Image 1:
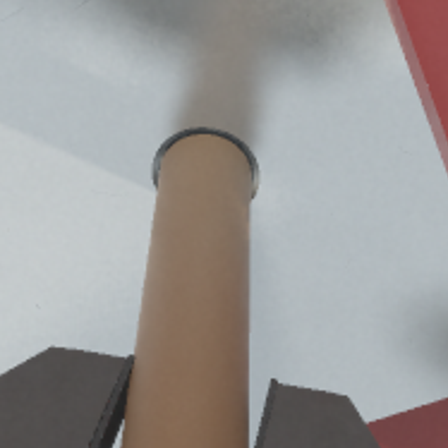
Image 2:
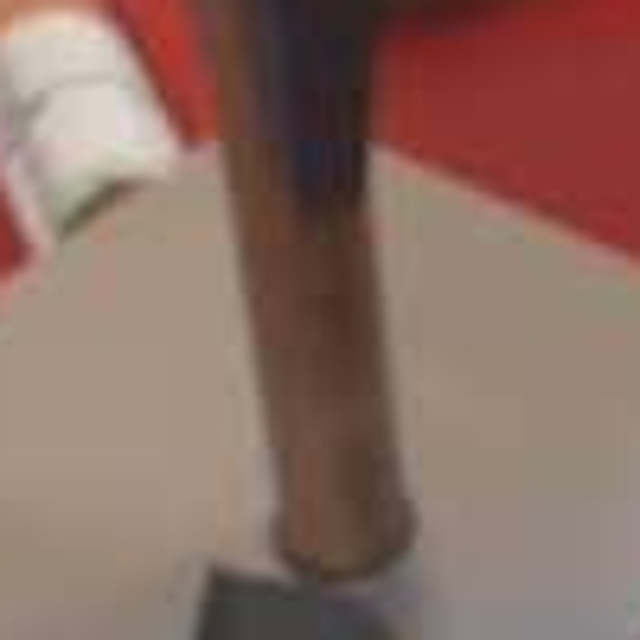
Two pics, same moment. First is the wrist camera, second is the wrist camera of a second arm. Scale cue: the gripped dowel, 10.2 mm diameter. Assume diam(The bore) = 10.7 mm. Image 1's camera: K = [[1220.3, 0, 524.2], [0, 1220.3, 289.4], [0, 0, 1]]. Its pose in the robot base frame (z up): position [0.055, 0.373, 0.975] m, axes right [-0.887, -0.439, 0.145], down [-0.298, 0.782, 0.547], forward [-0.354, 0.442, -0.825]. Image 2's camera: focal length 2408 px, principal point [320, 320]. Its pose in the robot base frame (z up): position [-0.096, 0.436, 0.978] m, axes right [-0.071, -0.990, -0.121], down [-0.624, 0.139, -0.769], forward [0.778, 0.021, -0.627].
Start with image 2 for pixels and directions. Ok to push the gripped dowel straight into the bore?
Yes. It's lined up and straight, so push it straight in.
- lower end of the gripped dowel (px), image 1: [205, 174]
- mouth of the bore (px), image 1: [206, 175]
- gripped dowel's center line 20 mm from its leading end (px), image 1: [199, 265]
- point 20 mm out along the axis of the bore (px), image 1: [192, 267]
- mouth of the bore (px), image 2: [341, 527]
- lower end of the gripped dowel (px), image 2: [343, 523]
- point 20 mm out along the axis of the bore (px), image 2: [310, 333]
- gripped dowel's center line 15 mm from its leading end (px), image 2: [325, 383]
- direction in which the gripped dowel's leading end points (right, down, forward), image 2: [0.10, 0.75, 0.65]
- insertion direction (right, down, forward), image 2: [0.12, 0.77, 0.63]
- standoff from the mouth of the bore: 0.3 mm
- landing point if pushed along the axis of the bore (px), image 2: [344, 526]
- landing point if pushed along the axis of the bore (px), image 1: [206, 173]
